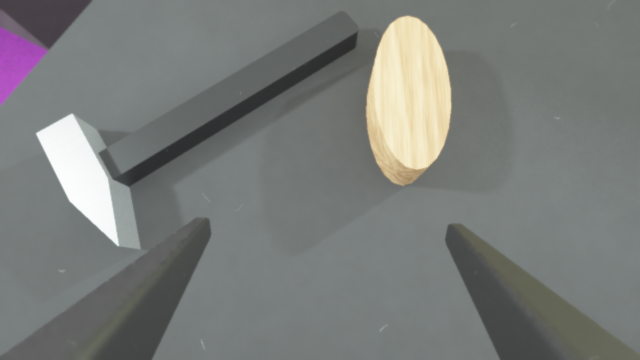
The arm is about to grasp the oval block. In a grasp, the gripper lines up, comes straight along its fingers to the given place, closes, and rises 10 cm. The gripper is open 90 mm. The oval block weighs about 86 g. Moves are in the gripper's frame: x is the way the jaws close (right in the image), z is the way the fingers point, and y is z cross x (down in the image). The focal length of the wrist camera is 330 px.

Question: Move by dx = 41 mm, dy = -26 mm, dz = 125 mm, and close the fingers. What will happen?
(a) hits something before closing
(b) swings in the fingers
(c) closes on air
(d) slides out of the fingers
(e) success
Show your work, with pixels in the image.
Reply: Open fingertips: (322, 101) and (452, 103)
Their height above the table: 13 mm
Way in: clear.
The fingers overlap it by 32 mm from their tips.
Width at the pads: 48 mm
Once gripped, the pads press on it head-on.
Weight: about 86 g
Center of mass: (405, 101)
The pads can hold that.
Answer: e
